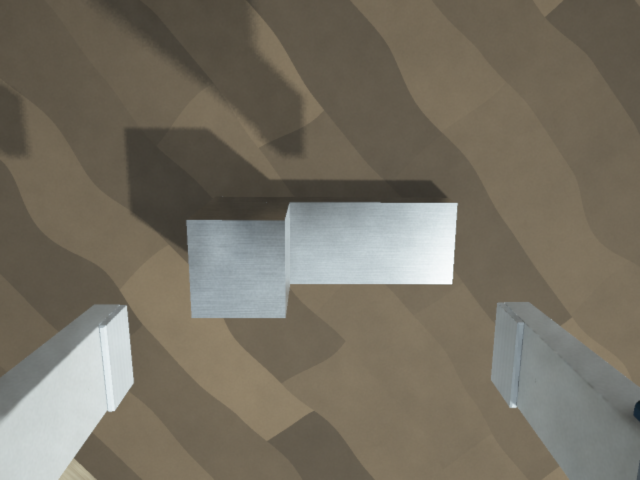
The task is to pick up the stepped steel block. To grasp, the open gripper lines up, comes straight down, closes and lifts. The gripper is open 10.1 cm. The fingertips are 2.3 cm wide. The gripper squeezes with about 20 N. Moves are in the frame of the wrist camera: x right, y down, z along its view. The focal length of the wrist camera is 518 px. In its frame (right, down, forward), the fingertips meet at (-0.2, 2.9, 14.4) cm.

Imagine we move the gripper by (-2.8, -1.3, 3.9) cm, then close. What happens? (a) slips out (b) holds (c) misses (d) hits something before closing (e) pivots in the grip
c

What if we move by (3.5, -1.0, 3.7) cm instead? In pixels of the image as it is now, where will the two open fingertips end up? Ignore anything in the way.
(269, 295) and (557, 293)

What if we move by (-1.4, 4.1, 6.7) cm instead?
(156, 412) and (405, 409)

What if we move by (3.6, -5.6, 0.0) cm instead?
(259, 140) and (620, 139)

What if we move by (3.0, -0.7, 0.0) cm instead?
(238, 317) and (599, 315)
